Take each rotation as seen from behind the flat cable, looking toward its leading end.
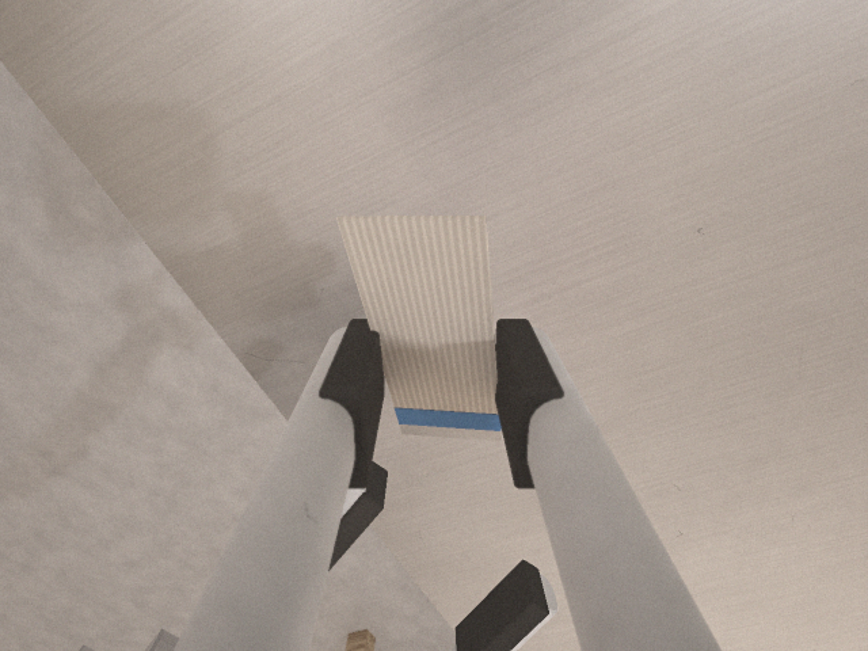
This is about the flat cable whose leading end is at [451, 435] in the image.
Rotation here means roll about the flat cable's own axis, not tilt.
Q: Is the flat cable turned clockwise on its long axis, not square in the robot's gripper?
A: Yes
